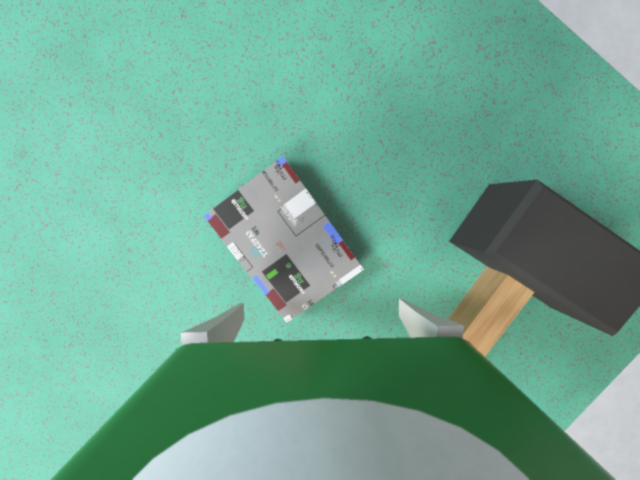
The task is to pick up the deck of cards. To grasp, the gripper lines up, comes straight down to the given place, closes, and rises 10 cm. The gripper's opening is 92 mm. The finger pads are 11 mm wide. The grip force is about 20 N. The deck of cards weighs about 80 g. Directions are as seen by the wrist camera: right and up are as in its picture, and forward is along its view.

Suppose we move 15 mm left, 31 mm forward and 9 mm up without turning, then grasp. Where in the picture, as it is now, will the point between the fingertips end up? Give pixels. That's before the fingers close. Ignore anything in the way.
(300, 285)

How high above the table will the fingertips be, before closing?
6 mm

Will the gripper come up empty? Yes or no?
Yes

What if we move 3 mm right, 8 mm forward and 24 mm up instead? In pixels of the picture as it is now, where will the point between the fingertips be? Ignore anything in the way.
(325, 267)
